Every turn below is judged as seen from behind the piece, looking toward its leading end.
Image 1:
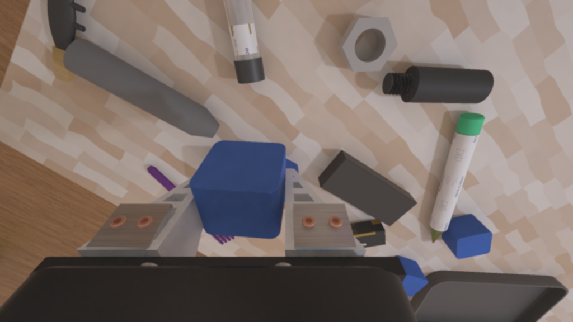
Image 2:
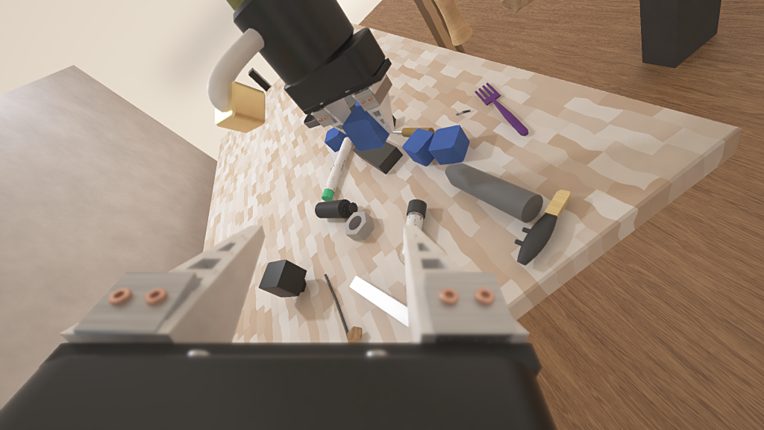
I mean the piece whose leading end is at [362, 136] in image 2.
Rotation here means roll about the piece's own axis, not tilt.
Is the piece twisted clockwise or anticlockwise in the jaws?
Anticlockwise
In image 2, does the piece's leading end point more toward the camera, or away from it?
Toward
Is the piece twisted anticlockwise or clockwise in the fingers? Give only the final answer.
Anticlockwise
